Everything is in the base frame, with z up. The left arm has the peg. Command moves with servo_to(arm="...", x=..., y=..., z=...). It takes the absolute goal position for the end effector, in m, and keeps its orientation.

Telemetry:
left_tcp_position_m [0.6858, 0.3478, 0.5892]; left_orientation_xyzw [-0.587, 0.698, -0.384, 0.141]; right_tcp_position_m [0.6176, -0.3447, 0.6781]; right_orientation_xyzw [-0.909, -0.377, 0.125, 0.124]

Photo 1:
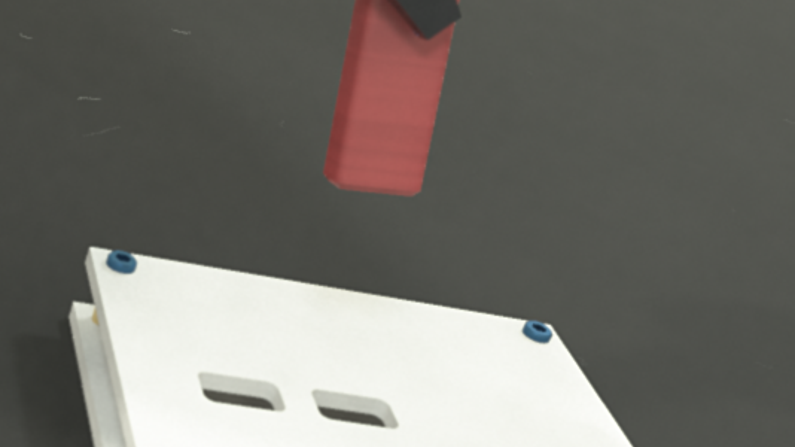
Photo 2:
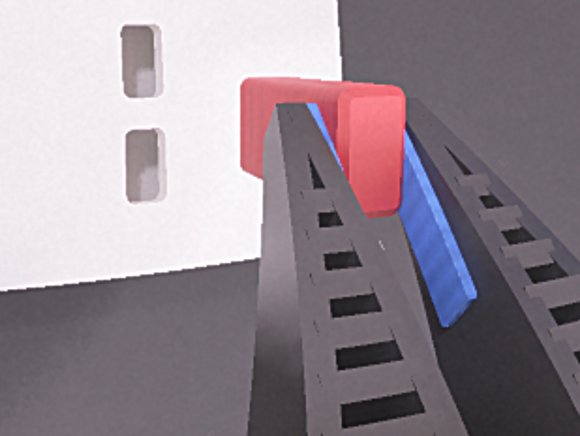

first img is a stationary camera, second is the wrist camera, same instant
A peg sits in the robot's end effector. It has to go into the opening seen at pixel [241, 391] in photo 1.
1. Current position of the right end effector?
[0.6176, -0.3447, 0.6781]
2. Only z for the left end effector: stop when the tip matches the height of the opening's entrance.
servo_to(arm="left", x=0.6858, y=0.3478, z=0.5469)
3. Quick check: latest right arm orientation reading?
[-0.909, -0.377, 0.125, 0.124]
